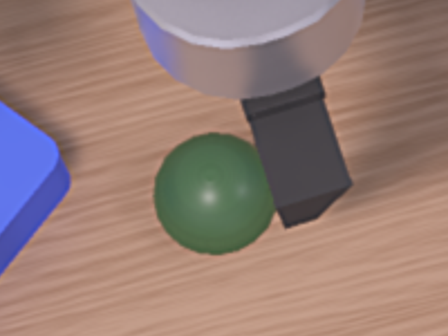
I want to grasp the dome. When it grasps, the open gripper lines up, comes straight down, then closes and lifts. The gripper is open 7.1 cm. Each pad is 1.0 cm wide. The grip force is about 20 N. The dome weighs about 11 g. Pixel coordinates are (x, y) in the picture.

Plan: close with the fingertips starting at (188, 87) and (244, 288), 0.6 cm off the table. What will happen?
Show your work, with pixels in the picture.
Way in: clear.
The fingers overlap it by 1.5 cm from their tips.
Width at the pads: 3.8 cm
Once gripped, the pads press on it about 20° from head-on.
Weight: about 11 g
Center of mass: (213, 187), 0.1 cm horizontally from the middle of where it's gripped
The pads can hold that.
Answer: It's held firmly, and lifts cleanly.
